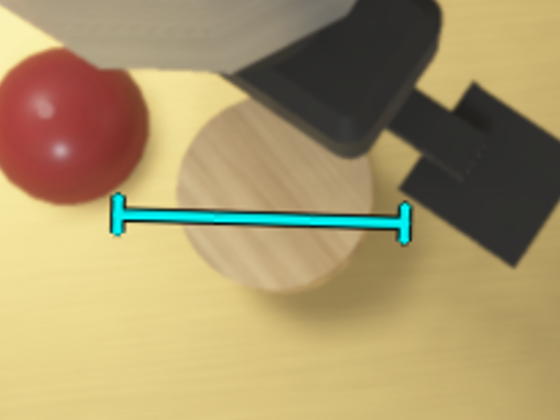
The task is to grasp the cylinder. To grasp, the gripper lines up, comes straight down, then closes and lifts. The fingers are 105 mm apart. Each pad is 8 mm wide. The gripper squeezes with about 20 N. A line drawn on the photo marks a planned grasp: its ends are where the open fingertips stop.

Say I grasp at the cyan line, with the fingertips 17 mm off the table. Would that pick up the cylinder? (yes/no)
yes
